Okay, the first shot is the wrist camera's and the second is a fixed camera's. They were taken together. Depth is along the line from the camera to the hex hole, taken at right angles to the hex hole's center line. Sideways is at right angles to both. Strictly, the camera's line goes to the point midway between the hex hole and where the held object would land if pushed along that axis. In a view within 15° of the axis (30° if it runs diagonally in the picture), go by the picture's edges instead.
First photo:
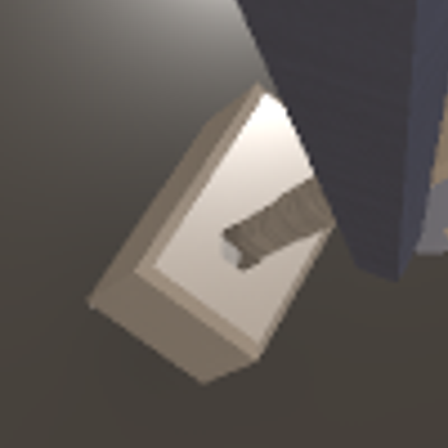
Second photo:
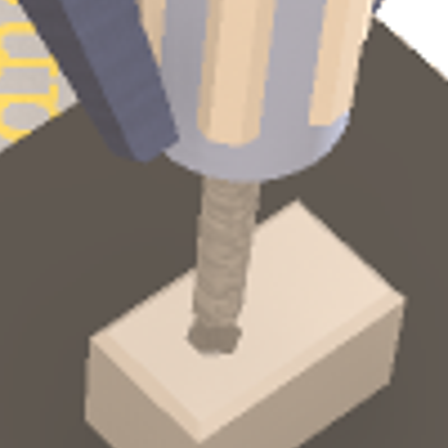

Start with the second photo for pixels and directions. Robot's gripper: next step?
It's lined up and straight, so slide it straight in.
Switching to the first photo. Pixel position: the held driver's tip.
[258, 237]
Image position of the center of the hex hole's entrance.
[242, 246]
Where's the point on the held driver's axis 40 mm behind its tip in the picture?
[431, 138]
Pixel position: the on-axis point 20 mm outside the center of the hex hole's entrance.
[316, 203]
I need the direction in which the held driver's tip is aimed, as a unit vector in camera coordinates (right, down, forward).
[-0.55, 0.31, 0.78]
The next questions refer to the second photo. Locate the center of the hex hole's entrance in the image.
[214, 334]
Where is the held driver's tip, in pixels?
[216, 310]
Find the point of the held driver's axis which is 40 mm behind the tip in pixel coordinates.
[244, 77]
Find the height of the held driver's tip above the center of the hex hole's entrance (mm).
4.7 mm
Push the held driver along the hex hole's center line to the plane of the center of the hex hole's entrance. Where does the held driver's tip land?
[214, 334]
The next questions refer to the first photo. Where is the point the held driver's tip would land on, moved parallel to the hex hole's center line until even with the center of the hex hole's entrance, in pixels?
[242, 246]
